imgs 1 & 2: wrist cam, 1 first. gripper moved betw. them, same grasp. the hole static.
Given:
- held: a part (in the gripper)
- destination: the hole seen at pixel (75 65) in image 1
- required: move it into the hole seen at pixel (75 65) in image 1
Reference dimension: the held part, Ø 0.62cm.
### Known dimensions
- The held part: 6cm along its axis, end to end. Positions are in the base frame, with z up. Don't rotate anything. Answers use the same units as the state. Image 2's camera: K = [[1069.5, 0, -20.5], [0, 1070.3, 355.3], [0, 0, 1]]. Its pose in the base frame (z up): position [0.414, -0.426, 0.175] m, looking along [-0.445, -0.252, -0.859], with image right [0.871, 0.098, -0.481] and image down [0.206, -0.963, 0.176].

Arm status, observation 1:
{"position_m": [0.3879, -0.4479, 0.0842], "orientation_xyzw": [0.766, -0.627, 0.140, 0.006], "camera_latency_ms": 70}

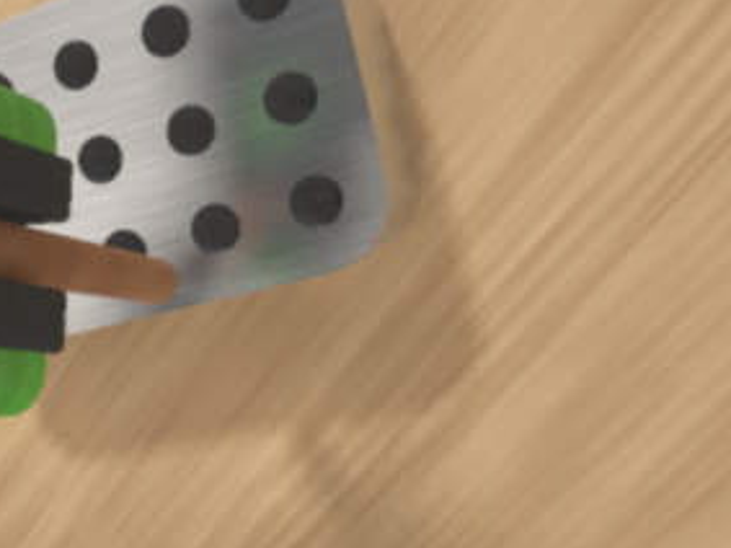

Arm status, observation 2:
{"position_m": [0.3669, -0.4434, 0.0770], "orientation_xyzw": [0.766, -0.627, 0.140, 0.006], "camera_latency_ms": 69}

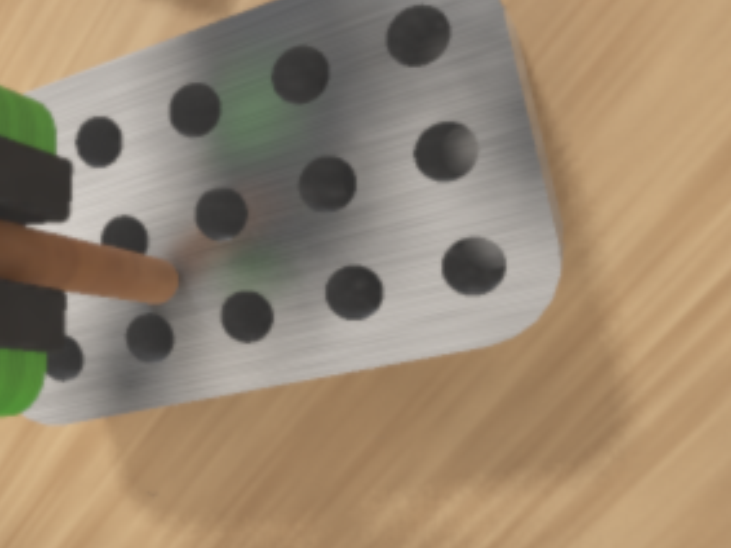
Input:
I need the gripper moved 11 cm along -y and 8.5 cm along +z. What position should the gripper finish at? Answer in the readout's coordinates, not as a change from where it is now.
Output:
[0.3669, -0.5534, 0.1620]
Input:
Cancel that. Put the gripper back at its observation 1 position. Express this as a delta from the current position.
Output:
[0.0210, -0.0045, 0.0072]
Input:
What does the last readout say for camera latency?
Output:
69 ms
